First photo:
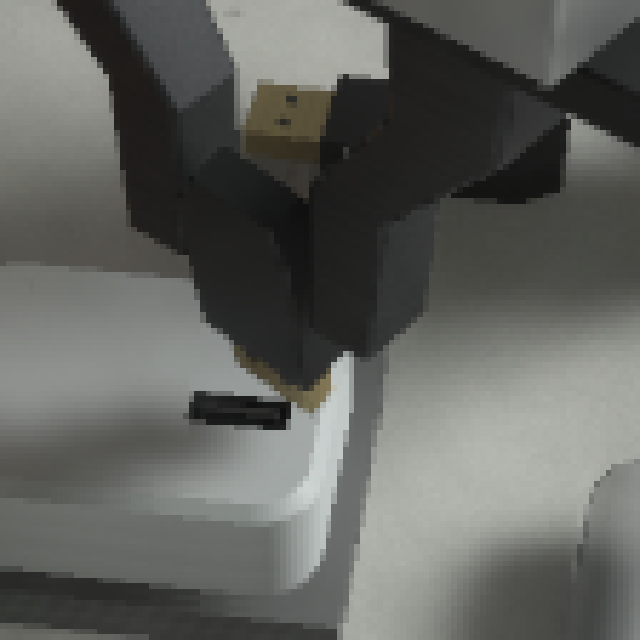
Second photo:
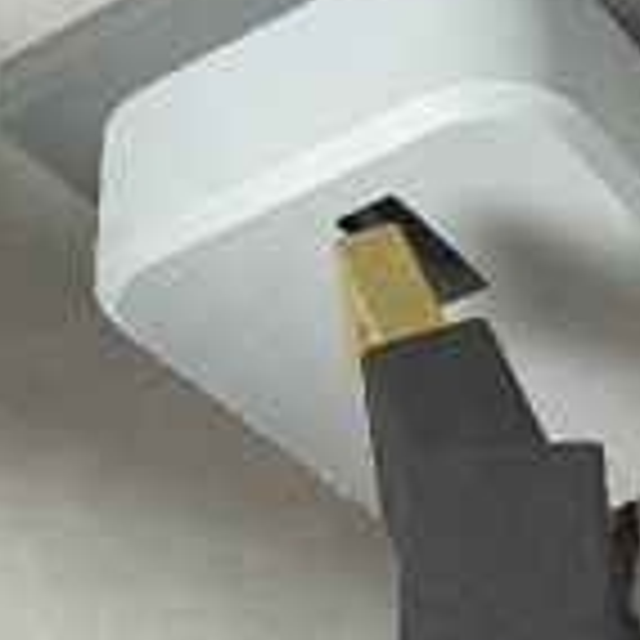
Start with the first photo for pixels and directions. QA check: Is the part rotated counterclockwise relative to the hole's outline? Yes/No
No
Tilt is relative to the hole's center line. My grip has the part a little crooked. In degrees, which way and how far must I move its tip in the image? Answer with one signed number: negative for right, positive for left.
5°
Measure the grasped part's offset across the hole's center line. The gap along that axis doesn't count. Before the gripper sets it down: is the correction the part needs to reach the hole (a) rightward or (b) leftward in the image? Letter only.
b
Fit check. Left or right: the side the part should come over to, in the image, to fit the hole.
Left
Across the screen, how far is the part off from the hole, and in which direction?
5.6 mm to the right
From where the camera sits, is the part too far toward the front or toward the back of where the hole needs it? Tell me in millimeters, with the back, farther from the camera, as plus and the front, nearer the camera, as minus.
-1.4 mm
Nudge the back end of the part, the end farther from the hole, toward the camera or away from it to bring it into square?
Away from it
